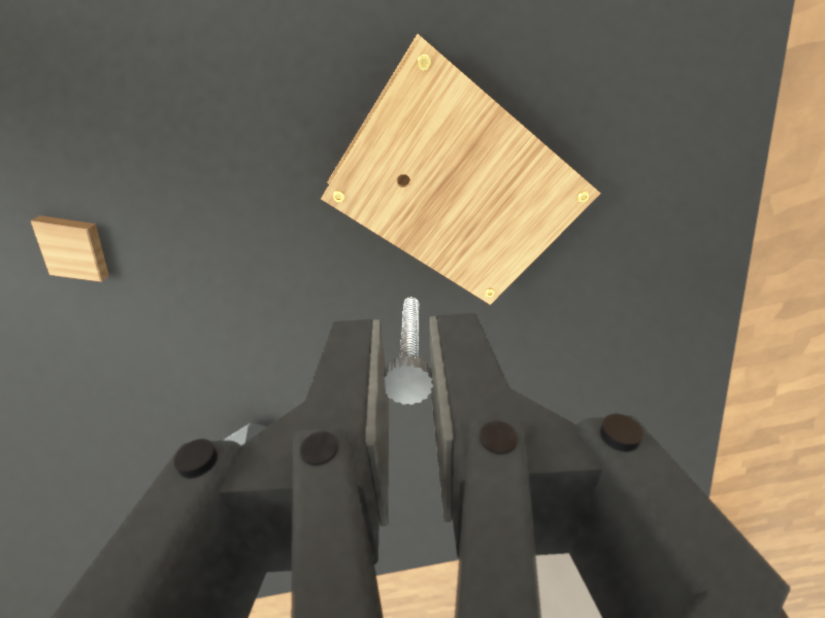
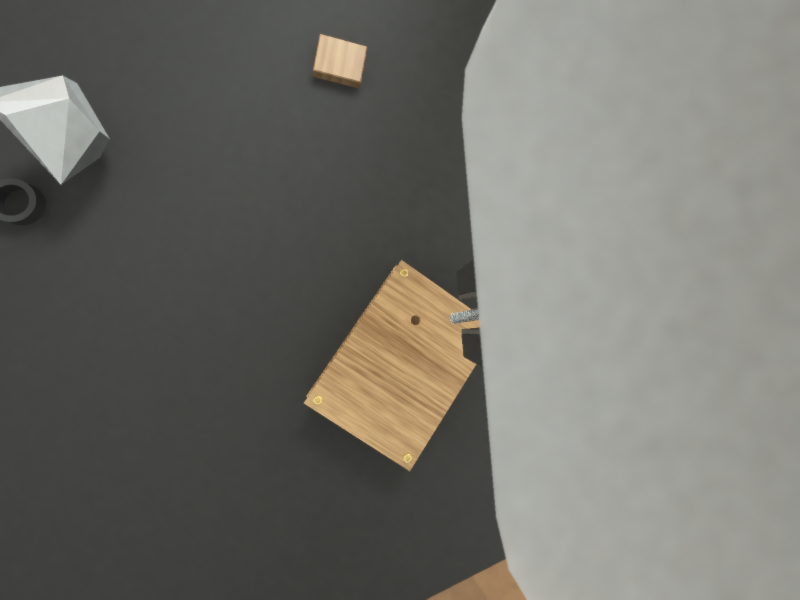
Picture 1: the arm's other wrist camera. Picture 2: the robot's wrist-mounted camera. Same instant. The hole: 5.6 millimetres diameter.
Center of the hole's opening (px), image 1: [403, 181]
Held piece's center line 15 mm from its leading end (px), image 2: [471, 315]

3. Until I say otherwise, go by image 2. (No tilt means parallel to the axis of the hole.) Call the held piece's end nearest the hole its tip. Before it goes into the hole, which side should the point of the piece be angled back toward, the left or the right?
It should be angled back toward the right.

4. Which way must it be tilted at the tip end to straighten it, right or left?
right
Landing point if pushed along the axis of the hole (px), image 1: [403, 188]
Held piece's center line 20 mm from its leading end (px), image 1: [409, 348]
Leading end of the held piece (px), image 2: [454, 318]
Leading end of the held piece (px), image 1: [411, 303]

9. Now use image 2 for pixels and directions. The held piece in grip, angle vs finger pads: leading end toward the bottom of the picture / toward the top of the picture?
Down
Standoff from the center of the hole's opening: 85 mm
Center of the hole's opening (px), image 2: [415, 320]
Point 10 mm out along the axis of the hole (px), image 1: [404, 189]

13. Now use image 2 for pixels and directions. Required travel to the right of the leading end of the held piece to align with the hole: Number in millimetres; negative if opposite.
3

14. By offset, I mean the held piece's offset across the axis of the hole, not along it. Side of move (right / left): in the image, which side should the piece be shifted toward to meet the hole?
Right
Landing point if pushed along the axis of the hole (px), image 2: [410, 320]

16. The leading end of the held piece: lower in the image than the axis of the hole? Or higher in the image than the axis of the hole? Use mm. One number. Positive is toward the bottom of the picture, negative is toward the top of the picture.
0
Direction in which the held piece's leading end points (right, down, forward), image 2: [-0.27, 0.12, 0.96]
